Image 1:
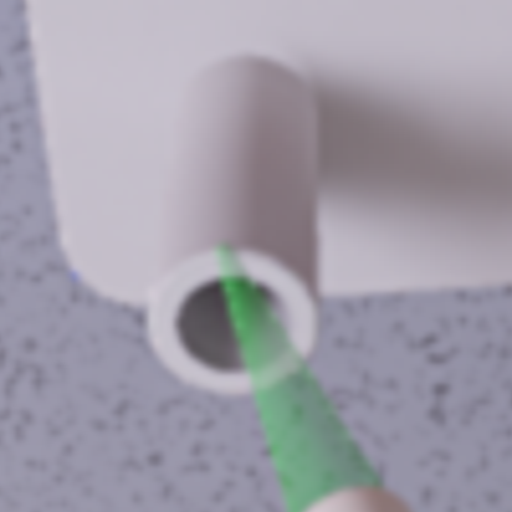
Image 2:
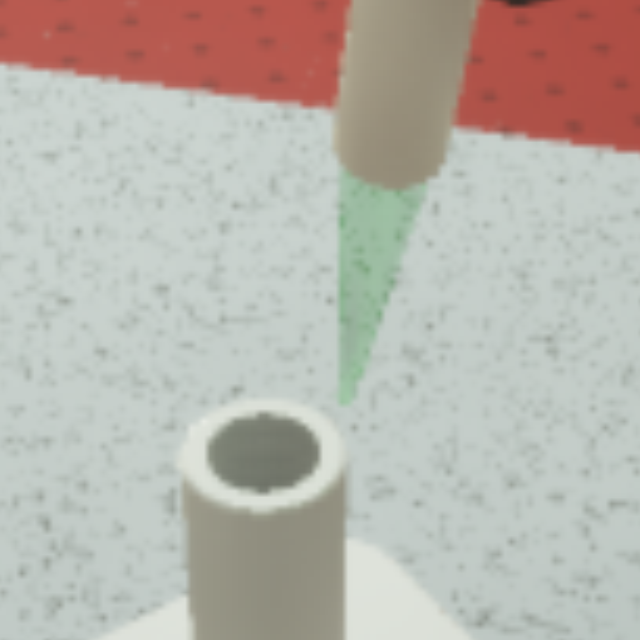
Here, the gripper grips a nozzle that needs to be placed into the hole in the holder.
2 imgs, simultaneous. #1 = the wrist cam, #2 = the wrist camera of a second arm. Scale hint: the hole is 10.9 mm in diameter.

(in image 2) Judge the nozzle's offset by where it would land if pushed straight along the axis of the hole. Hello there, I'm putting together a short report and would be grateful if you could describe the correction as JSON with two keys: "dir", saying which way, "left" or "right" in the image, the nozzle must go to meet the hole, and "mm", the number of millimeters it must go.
{"dir": "left", "mm": 7.8}
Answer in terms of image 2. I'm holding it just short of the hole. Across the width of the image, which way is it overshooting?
To the right.
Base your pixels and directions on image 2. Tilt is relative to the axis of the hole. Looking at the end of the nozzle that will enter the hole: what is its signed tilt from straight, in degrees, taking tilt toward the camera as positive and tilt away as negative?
-16°
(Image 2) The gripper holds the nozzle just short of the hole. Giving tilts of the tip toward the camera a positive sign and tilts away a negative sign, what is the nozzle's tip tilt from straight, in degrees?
-16°
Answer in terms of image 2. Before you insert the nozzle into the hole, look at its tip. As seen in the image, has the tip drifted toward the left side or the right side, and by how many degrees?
The left side, 5 degrees
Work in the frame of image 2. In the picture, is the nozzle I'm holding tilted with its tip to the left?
Yes
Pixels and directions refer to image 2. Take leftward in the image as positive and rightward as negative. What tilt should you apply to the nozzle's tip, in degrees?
-5°
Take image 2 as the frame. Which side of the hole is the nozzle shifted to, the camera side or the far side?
The far side, 5.2 mm.
